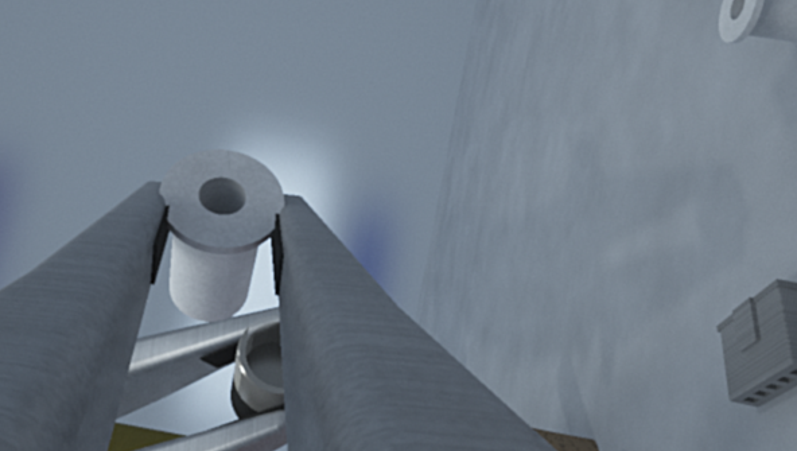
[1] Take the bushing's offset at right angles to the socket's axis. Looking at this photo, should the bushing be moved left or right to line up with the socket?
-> It should be moved right.
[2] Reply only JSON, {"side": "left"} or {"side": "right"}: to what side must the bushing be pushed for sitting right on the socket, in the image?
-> {"side": "right"}
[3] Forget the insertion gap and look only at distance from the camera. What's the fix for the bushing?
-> Move it away from the camera.
